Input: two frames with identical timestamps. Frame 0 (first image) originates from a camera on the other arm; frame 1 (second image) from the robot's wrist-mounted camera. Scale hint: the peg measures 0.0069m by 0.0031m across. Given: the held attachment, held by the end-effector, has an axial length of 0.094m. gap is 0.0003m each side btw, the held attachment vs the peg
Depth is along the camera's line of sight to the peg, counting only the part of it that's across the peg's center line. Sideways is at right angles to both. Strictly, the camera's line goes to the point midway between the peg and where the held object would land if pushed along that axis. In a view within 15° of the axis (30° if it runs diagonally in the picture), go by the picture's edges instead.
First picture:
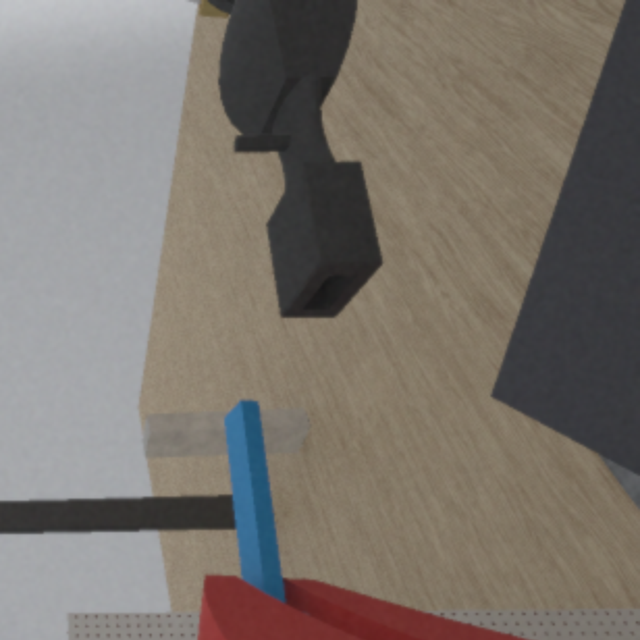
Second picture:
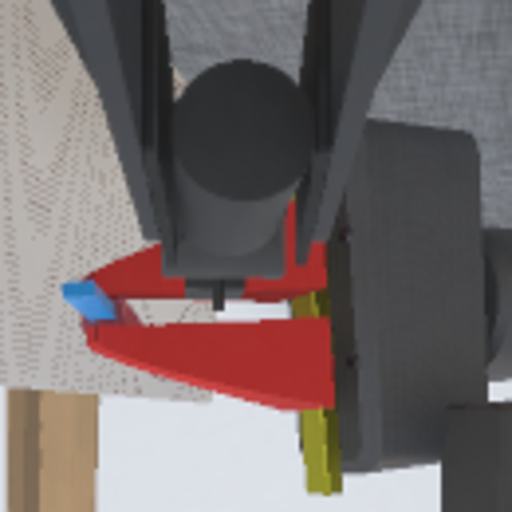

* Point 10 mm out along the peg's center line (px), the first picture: [234, 361]
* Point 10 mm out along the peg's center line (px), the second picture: [69, 280]
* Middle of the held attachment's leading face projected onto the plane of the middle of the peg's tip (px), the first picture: [331, 306]
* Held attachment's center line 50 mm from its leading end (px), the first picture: [279, 25]
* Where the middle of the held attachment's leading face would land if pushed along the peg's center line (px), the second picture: [213, 281]

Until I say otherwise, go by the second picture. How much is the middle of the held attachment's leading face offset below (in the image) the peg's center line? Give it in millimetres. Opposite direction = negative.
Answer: -1.7
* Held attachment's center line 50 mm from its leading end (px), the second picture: [224, 227]

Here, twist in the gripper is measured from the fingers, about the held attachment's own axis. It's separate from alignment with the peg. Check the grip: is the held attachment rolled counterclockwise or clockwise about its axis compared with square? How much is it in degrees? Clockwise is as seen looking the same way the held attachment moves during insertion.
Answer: Clockwise, 0.1°

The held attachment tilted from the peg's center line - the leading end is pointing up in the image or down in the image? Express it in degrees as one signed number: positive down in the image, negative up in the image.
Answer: -1.2
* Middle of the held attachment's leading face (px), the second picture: [213, 279]
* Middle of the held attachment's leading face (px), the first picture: [328, 293]
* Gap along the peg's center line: 2.2 mm

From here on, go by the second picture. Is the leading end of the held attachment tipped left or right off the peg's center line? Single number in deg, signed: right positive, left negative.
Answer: -2.5

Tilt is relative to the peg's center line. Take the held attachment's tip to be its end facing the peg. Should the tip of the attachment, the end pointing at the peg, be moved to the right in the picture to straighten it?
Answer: Yes
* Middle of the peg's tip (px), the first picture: [240, 409]
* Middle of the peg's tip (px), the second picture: [78, 289]

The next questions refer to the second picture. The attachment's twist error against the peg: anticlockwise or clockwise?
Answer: The twist error is clockwise.

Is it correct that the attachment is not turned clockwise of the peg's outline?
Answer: No
